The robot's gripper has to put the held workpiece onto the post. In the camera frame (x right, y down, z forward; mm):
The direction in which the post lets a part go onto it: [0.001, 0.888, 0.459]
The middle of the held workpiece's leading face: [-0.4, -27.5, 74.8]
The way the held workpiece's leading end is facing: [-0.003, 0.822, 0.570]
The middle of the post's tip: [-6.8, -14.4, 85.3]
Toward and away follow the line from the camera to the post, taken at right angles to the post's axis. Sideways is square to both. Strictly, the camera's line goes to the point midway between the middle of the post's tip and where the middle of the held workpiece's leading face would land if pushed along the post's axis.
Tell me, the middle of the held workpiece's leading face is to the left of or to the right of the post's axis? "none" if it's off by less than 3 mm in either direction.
right

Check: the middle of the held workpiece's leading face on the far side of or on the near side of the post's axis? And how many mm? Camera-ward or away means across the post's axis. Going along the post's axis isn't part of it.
4 mm to the near side

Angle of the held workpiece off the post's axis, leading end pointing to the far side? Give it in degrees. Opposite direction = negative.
7
